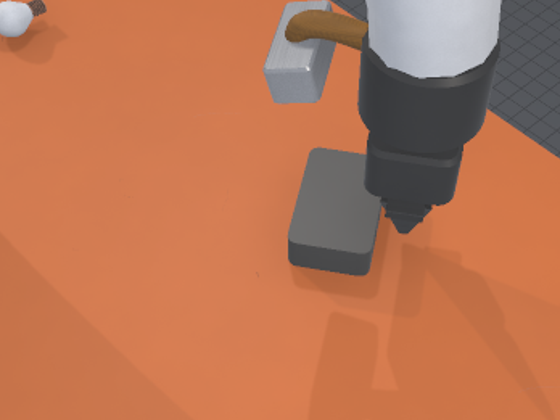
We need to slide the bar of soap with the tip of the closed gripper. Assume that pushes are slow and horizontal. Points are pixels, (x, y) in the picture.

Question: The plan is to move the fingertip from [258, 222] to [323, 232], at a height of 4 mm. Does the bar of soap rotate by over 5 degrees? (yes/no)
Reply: yes
